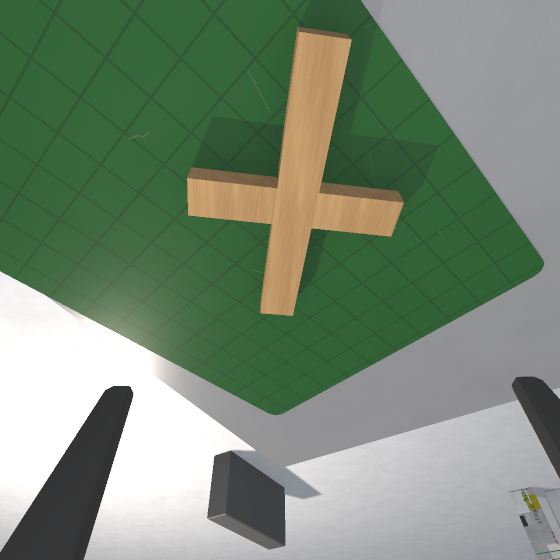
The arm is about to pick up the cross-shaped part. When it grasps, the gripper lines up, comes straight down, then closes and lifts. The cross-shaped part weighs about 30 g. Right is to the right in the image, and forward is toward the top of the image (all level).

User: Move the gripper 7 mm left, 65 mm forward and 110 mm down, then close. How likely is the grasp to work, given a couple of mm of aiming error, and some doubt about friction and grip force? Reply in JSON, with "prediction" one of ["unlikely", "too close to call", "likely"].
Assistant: {"prediction": "too close to call"}

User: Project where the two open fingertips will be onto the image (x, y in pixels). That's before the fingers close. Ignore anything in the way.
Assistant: (152, 38) and (426, 30)
